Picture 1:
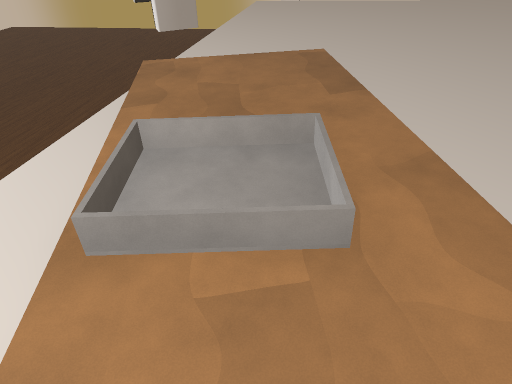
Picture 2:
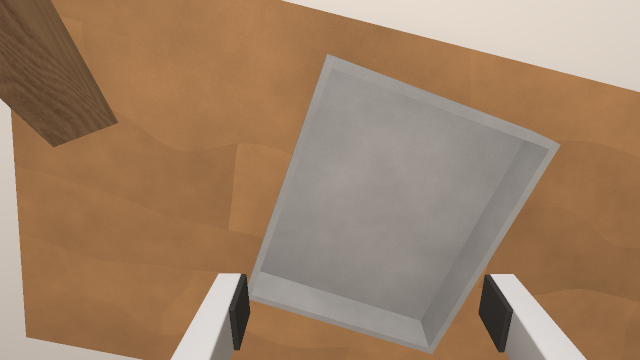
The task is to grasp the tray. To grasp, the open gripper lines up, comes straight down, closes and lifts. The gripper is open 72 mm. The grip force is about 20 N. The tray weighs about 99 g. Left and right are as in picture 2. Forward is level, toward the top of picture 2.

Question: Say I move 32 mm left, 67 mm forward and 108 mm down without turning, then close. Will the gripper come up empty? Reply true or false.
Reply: true

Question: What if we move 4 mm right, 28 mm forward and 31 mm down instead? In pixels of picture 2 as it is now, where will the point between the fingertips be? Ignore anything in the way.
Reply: [370, 173]

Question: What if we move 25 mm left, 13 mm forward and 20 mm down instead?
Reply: [288, 224]

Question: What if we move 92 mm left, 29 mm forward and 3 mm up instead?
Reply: [39, 211]
